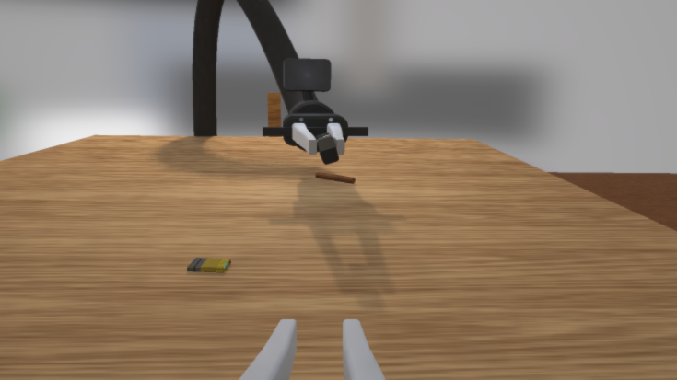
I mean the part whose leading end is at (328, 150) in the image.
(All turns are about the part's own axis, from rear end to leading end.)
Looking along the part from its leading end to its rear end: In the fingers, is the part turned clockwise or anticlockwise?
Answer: Anticlockwise
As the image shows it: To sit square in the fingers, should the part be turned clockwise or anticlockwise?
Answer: Clockwise
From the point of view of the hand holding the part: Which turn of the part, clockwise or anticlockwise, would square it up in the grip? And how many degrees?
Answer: 16° anticlockwise
